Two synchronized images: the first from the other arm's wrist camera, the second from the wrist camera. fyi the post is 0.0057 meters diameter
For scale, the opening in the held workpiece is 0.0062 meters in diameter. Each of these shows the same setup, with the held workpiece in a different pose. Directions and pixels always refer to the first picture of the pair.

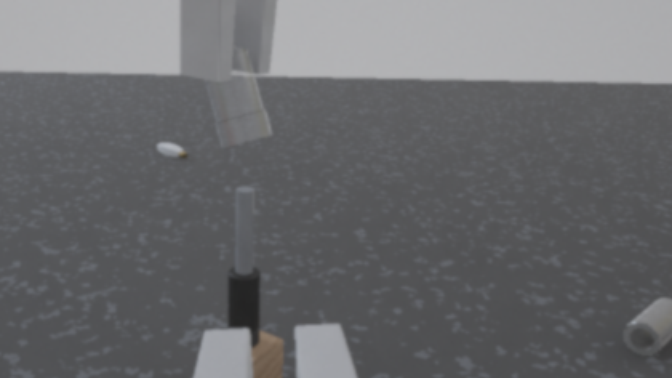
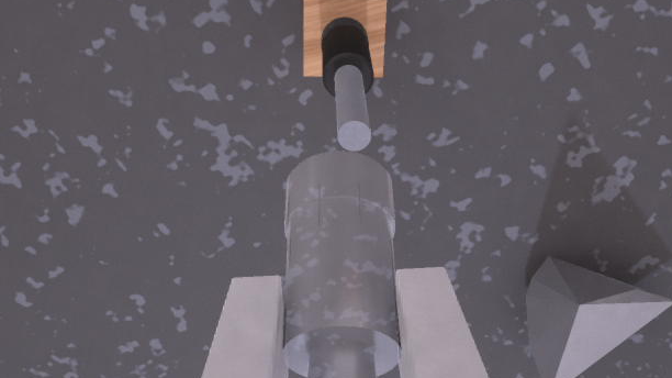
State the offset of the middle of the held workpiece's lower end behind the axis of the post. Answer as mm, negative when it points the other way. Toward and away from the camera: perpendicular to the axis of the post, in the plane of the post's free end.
3.3
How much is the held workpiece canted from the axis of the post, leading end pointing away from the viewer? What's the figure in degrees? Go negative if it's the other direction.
-14
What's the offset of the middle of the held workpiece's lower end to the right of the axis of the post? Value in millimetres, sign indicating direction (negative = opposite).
0.6
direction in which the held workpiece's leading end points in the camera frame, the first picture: [0.27, 0.96, 0.06]

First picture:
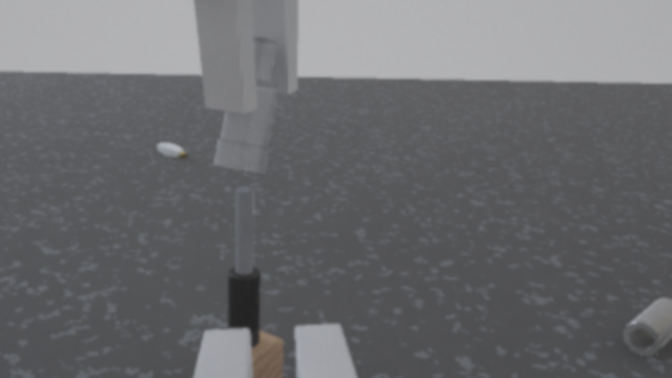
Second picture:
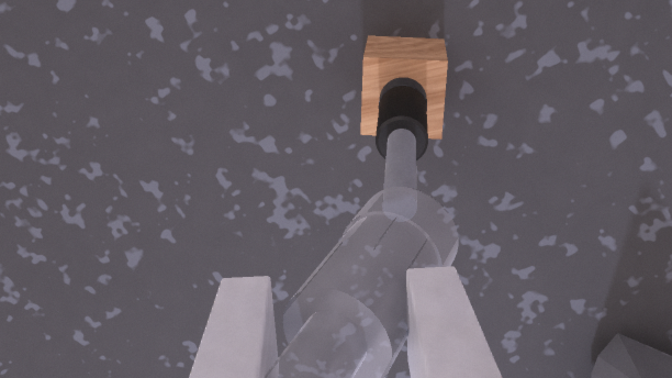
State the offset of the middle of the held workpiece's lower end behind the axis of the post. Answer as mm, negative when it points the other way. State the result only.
-0.5
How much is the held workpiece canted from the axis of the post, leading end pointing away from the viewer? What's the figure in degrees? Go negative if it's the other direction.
-16
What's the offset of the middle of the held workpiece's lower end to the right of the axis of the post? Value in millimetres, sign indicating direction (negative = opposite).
-1.9
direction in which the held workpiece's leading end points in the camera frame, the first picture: [-0.19, 0.98, 0.00]

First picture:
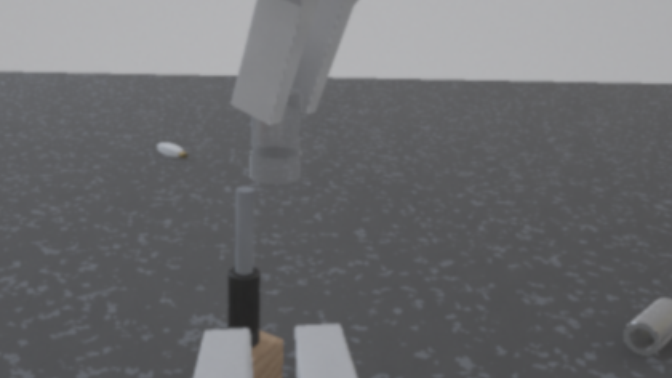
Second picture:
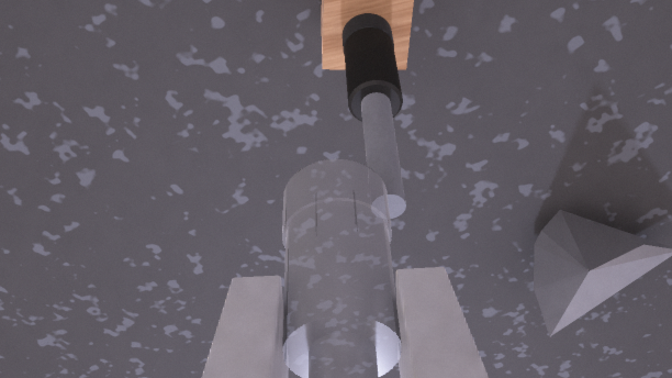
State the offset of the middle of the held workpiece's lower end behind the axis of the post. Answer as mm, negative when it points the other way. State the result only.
4.1
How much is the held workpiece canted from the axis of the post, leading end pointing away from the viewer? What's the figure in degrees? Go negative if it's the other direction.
0
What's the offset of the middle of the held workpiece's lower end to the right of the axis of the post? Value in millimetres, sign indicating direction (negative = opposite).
9.3
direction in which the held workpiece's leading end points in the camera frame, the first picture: [-0.02, 0.96, 0.29]

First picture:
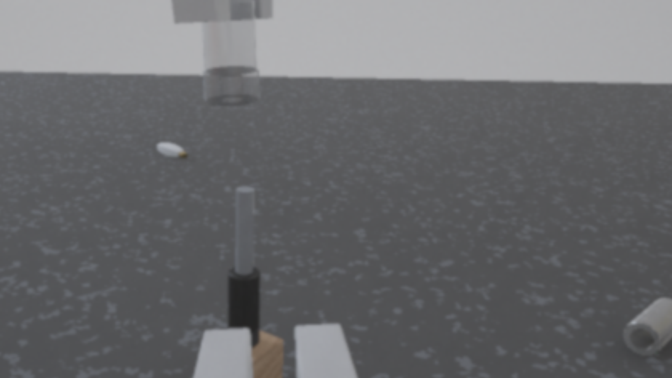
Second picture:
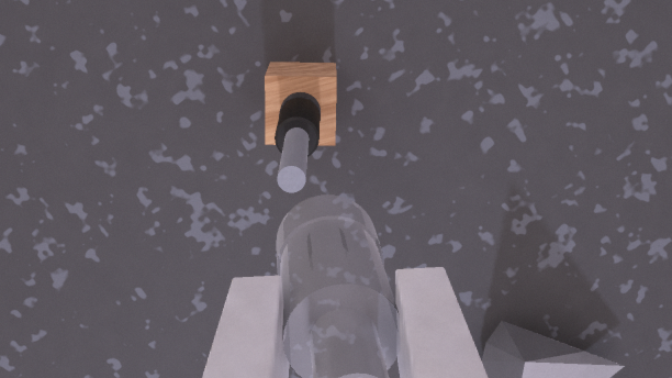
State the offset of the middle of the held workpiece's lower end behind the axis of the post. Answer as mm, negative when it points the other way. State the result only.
-5.5
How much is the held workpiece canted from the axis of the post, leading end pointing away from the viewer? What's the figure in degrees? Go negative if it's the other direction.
3
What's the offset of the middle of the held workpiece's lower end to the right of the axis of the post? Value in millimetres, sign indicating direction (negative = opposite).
-4.1
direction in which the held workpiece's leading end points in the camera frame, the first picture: [0.03, 0.94, 0.34]

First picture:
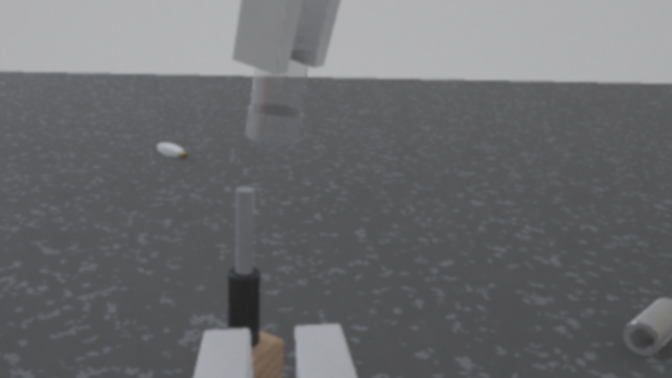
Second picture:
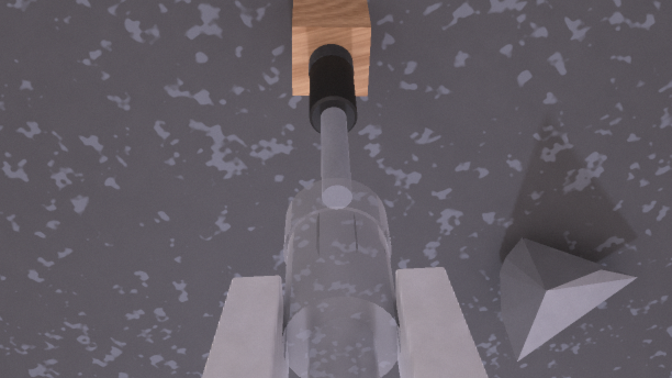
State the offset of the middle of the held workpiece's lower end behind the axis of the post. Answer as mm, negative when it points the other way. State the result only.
-4.9
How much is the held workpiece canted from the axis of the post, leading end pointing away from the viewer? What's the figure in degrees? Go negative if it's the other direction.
4
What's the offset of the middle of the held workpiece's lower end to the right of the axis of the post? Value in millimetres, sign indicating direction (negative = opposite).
8.0
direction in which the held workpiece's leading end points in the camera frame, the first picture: [-0.12, 0.93, 0.35]
